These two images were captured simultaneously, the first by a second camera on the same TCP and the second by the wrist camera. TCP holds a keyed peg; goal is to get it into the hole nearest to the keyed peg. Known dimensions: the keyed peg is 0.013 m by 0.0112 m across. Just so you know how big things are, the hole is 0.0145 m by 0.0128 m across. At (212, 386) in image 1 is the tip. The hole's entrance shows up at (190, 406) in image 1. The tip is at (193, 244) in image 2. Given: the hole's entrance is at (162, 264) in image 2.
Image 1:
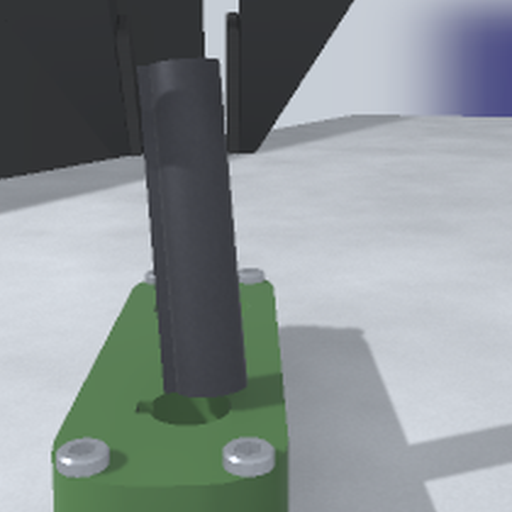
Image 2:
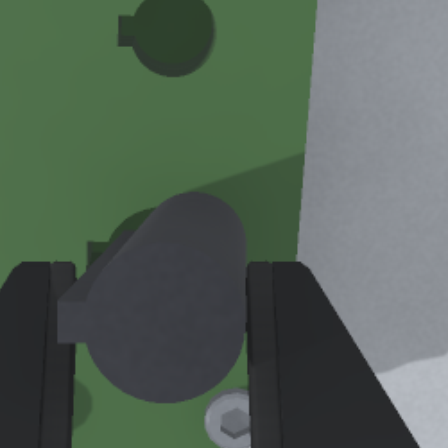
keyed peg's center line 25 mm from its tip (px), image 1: (198, 226)
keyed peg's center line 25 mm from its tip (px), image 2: (182, 275)
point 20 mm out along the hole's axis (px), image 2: (162, 318)
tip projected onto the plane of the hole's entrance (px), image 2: (193, 240)
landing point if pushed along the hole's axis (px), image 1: (212, 398)
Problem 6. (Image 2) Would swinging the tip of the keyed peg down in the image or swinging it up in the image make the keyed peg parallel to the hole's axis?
up
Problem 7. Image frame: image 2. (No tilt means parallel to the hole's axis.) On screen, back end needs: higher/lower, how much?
Lower, 7°
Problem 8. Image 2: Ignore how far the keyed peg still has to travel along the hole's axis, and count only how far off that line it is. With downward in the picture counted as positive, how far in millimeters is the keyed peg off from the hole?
-3 mm
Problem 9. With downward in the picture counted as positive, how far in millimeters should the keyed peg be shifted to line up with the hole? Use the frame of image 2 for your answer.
+3 mm
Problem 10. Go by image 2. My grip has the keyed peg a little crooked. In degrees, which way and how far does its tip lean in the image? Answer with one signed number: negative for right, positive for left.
-4°
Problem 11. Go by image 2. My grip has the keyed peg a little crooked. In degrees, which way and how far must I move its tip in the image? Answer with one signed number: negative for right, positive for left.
4°
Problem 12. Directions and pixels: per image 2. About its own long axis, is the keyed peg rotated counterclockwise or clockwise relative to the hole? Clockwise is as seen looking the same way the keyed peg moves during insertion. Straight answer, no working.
counterclockwise
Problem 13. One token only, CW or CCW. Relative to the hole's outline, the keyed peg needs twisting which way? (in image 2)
CW
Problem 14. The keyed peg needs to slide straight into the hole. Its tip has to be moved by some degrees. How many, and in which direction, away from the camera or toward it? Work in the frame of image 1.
8 degrees, away from the camera.
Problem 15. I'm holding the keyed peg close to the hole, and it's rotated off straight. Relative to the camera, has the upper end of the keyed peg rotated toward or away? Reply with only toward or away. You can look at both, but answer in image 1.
away
